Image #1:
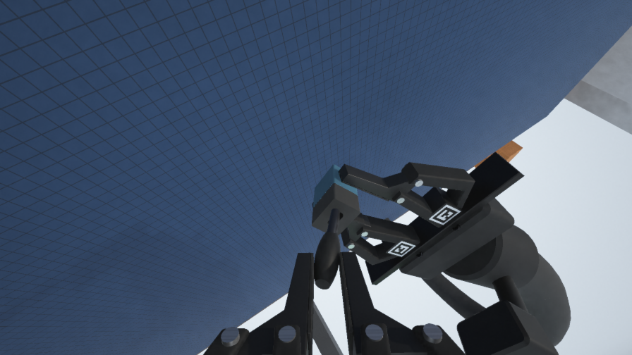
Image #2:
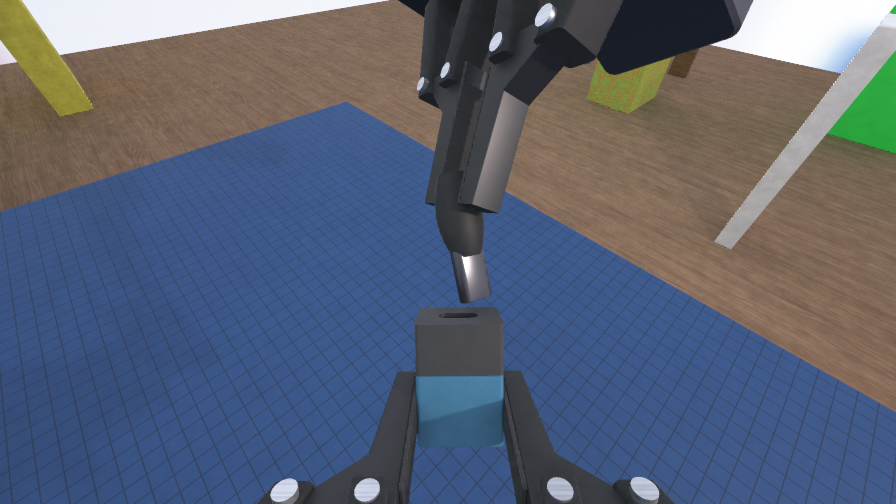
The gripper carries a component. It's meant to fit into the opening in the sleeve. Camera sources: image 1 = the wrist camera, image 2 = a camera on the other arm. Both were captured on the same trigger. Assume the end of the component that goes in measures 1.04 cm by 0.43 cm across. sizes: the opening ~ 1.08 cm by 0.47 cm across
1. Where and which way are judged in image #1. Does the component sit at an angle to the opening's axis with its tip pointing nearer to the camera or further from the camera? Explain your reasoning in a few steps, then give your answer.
If it were straight, the component would be seen about 43° from end-on
It's seen about 50° from end-on
Its rear end leans 50 - 43 = 7° further from the camera, so its tip points nearer to the camera
So: nearer
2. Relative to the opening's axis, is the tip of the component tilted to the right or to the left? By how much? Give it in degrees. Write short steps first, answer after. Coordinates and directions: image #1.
Tip at [335, 215]
30 mm back along its center line: [325, 270]
If it were straight, that would be at [337, 267]
The difference has a component of 12.2 px to the left
At about 2.49 px/mm, that's 12.2 / 2.49 = 4.9 mm
Its rear end leans asin(4.9 / 30) = 9° that way, so its tip points to the right
So: right, 9 degrees
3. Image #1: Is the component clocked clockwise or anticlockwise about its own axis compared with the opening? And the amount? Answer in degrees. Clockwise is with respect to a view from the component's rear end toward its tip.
anticlockwise, 33 degrees
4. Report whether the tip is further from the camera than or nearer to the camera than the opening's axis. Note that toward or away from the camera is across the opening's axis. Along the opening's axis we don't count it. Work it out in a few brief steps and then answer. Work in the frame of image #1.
Image #1: tip at [335, 215], opening at [335, 219]
Image #2: tip at [476, 299], opening at [458, 315]
Let g be the gap along the axis, d the offset away from image #1's camera, and s the offset to the right in image #1
s ≈ 0.2 mm
In image #1 it looks -2.0 mm out along the axis: 0.69 g + 0.72 d = -2.0
In image #2 it looks 4.5 mm out along the axis: 0.96 g - 0.16 d - 0.22 s = 4.5
Solving: g = 3.7 mm, d = -6.3 mm
So: nearer
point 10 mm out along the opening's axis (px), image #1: [335, 233]
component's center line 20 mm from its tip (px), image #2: [462, 229]
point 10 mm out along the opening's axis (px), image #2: [457, 279]
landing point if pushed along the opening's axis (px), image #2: [476, 311]
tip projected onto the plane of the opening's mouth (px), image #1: [335, 210]
